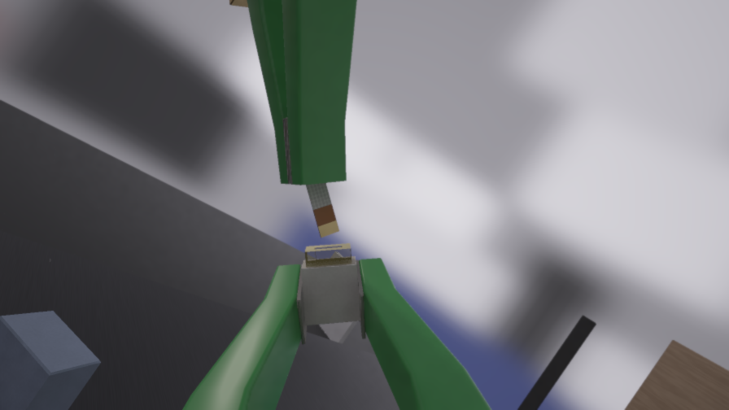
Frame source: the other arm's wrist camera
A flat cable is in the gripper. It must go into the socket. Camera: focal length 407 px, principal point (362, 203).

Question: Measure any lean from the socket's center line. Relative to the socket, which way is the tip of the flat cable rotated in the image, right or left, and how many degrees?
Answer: Right, 11 degrees
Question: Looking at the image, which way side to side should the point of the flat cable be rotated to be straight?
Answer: Left
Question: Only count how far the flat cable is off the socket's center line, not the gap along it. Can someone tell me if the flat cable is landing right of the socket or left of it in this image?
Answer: It's landing right of it.
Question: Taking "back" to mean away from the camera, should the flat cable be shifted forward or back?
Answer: forward
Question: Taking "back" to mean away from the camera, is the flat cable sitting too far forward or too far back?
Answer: too far back
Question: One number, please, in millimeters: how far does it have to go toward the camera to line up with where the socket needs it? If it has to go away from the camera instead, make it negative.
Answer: +7.3 mm
